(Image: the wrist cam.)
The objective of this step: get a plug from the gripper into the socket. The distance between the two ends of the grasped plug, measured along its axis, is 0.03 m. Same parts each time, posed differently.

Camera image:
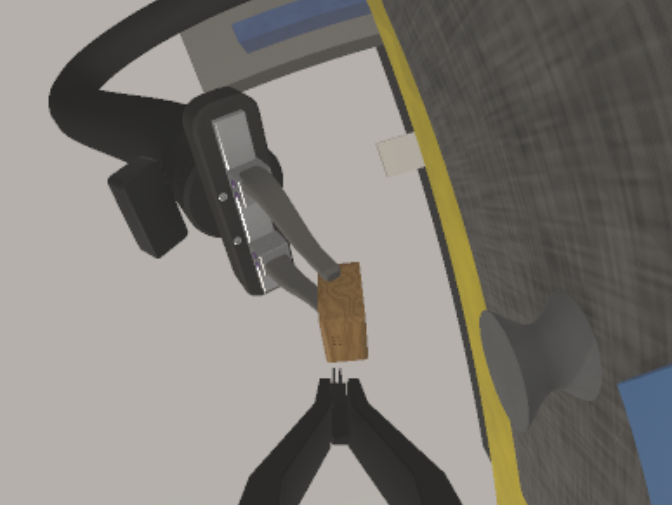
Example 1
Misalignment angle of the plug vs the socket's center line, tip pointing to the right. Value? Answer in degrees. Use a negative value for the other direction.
-1
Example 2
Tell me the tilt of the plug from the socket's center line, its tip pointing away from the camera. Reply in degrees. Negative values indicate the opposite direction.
-6
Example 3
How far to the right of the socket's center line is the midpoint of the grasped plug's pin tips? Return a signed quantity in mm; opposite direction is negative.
-0.7
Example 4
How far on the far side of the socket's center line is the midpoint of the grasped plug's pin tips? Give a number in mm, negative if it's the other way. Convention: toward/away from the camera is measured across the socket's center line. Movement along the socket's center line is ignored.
-1.1
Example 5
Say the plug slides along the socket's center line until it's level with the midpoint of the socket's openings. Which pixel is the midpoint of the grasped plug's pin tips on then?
(335,339)

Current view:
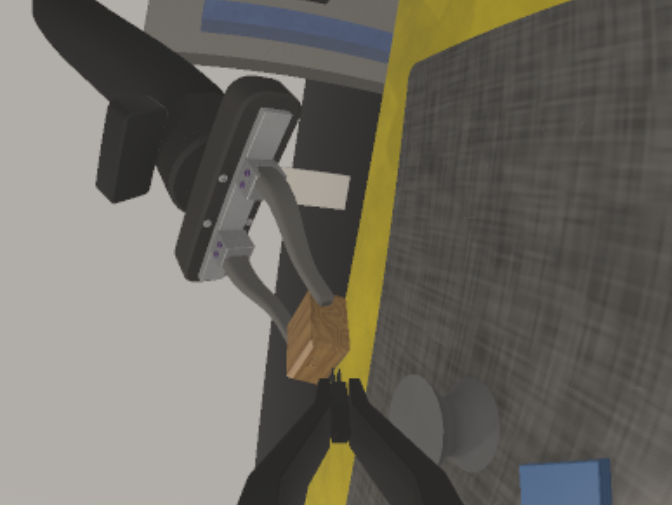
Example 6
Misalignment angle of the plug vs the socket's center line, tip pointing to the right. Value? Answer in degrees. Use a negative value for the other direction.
-2
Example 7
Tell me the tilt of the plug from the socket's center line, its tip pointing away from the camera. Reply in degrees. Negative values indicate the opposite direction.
-1
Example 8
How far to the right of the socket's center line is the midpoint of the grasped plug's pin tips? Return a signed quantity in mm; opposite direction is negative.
9.0
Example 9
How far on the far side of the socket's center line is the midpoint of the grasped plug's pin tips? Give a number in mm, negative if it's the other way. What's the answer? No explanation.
-15.0
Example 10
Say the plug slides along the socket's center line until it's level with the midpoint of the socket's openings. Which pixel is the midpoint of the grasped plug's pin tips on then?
(333,340)

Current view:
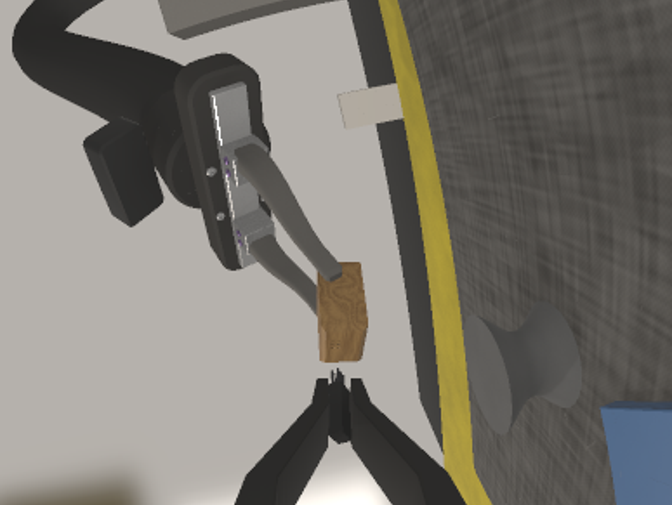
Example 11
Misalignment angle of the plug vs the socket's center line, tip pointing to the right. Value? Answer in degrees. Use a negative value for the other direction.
2
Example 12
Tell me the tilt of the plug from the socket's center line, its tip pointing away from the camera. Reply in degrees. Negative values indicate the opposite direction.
10
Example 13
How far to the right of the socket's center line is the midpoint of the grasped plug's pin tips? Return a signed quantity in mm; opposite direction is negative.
0.0
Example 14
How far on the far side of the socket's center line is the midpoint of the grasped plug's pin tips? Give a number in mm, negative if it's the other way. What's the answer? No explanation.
0.1
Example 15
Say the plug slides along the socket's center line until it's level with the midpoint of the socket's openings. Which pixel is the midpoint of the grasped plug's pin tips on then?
(335,344)

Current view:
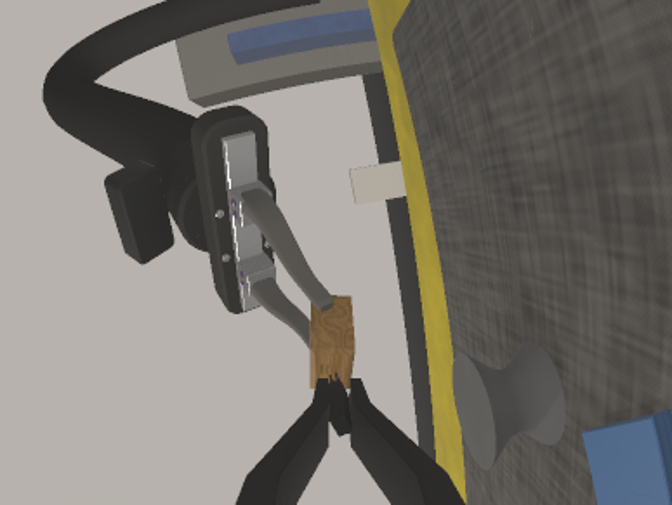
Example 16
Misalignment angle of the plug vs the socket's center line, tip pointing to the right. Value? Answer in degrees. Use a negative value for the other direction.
-3
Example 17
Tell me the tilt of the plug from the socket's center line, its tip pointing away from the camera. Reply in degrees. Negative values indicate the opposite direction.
19
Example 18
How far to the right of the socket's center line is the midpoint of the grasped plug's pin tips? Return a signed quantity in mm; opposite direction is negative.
4.7
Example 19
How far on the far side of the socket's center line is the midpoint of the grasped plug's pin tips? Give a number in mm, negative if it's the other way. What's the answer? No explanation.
-8.9
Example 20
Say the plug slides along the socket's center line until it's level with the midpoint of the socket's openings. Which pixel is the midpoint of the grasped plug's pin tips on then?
(334,356)

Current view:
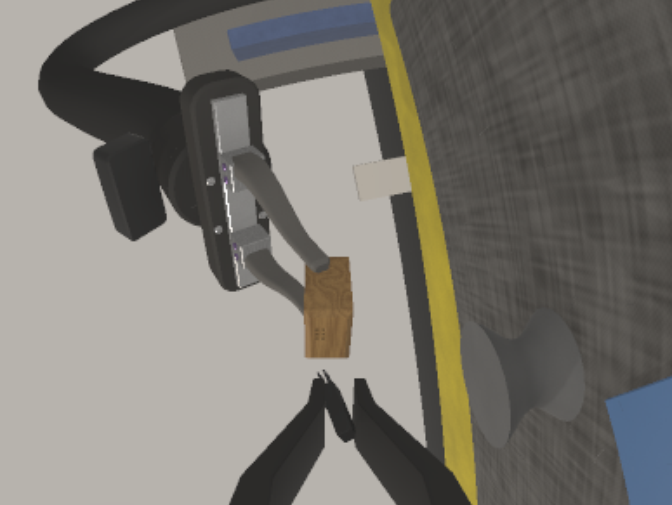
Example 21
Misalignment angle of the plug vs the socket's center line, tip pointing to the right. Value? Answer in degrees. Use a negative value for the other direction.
-18
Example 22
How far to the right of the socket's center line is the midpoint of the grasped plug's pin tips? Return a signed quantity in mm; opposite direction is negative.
1.0
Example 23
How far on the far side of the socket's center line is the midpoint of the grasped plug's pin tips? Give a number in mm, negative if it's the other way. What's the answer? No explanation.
10.2
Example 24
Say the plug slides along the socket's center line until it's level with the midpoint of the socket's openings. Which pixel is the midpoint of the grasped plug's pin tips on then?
(322,350)

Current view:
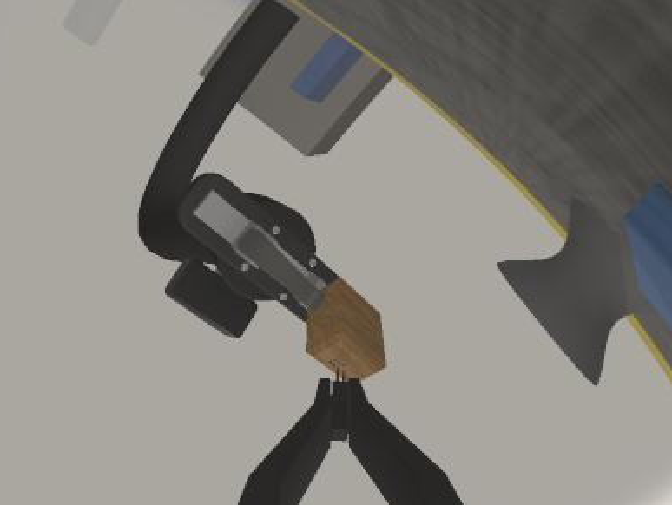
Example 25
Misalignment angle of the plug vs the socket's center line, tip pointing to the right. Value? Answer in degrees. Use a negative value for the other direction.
2
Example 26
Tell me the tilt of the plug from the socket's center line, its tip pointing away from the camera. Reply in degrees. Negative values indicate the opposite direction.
5
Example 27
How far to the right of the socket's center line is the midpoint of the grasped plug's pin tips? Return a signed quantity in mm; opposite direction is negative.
1.3
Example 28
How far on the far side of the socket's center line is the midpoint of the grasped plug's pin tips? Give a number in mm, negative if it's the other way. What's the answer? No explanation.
1.5
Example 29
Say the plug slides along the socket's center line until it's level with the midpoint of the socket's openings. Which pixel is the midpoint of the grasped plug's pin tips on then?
(340,366)

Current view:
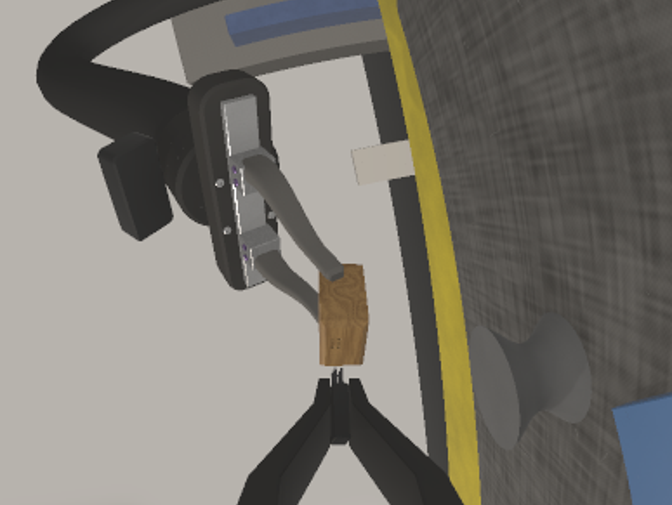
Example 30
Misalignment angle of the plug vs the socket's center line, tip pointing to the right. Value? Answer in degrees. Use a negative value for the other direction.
-1
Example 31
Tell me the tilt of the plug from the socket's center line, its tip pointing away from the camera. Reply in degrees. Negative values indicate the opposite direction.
-6
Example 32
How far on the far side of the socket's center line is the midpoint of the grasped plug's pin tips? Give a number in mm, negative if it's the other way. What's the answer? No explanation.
4.2
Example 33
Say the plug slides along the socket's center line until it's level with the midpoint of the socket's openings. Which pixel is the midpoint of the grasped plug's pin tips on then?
(335,350)
